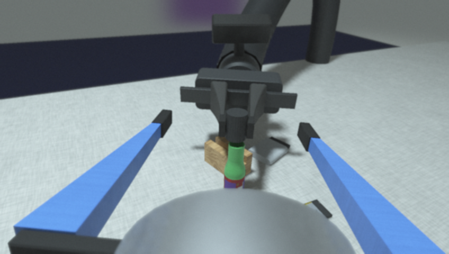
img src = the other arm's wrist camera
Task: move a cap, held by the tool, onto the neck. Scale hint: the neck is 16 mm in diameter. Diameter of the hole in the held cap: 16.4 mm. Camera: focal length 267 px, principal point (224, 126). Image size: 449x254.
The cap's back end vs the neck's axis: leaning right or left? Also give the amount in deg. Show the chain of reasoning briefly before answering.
Lower end at (235, 137)
20 mm back along its center line: (236, 119)
If it were straight, that would be at (236, 119)
The difference has a component of 0.1 px left
At about 1.05 px/mm, that's 0.1 / 1.05 = 0.1 mm
Its back end leans asin(0.1 / 20) = 0° that way
Answer: 0 degrees
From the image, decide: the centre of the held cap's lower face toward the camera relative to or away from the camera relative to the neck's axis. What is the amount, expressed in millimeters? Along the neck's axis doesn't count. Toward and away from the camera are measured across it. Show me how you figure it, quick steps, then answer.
Lower end at (235, 137), neck at (236, 143)
Gap along the axis ≈ 5.5 mm
Pushed straight on, it lands at (235, 142)
Its miss has a component of 1.5 px away from the camera
Scale that way ≈ 0.56 px/mm
Offset = 1.5 / 0.56 = 2.7 mm
Answer: away, 2.7 mm
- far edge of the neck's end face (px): (237, 139)
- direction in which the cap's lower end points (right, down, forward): [-0.04, 0.88, 0.47]
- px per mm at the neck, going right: 1.0
